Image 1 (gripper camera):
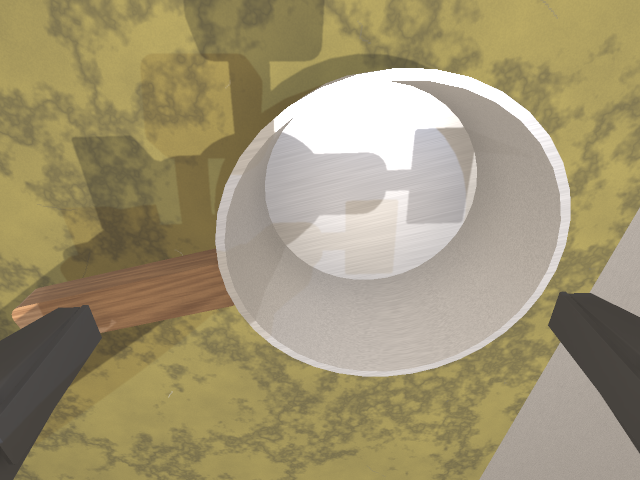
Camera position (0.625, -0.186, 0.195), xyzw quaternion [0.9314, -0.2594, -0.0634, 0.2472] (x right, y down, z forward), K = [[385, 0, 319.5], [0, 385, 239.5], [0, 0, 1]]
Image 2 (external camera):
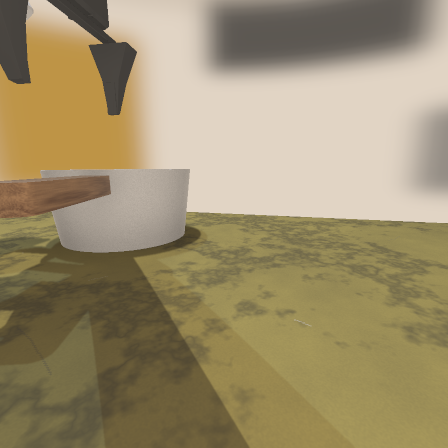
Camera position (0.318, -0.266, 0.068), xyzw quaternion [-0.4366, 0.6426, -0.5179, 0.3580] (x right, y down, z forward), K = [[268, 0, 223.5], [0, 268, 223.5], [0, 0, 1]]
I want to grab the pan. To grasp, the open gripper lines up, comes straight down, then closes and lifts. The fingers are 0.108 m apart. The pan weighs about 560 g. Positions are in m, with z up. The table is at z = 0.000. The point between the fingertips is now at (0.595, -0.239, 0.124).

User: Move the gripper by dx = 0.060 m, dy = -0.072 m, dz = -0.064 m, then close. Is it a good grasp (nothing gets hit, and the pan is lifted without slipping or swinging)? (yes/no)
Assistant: no
